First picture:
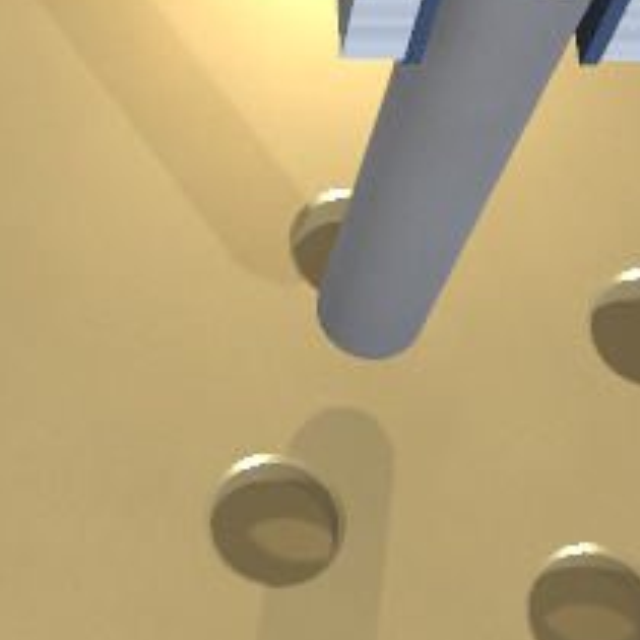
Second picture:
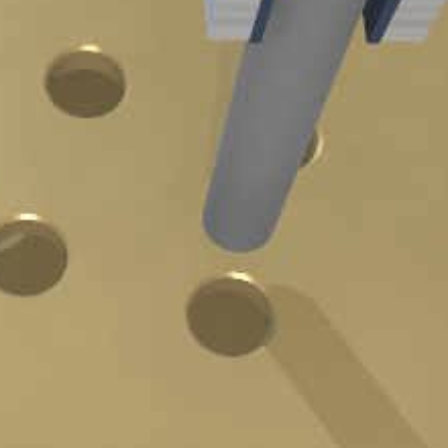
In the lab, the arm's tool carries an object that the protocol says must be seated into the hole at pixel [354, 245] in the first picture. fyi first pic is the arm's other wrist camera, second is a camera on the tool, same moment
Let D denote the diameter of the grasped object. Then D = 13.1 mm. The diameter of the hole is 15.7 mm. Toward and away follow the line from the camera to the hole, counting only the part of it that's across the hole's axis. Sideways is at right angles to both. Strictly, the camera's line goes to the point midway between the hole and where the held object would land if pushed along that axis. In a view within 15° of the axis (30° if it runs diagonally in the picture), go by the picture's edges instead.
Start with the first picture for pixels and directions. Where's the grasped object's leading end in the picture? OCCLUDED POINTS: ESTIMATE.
x=368, y=314

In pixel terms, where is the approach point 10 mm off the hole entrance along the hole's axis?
x=367, y=202

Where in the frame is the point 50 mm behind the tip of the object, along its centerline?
x=476, y=55

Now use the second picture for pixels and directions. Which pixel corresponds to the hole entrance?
x=232, y=314

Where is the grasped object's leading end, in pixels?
x=237, y=223

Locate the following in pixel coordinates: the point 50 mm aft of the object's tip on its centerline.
x=300, y=30

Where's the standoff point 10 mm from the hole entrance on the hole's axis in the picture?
x=242, y=293

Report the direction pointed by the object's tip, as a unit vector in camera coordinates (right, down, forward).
[-0.03, 0.34, 0.94]

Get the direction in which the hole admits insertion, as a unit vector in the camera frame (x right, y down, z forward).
[-0.04, 0.30, 0.95]

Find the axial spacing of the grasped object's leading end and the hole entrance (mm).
8.1 mm

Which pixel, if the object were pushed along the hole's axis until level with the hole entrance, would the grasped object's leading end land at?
x=229, y=243

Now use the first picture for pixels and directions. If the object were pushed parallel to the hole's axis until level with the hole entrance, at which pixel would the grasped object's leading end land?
x=357, y=345

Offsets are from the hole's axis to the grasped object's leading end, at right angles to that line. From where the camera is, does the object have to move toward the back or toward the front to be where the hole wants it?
back

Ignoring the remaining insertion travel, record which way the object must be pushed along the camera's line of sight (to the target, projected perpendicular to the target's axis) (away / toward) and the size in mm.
Away, 13.8 mm

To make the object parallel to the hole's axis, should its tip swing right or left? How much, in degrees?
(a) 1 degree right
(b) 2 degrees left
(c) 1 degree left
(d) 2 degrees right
d

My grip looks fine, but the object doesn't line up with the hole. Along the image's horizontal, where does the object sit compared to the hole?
To the right of it.

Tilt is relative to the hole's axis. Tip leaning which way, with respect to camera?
Away from the camera.

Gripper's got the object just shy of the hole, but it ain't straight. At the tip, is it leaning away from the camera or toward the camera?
Away

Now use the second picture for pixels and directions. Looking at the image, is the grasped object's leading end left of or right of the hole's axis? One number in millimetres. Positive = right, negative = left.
-5.7

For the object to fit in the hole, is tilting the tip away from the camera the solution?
Yes

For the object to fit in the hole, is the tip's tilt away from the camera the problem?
No
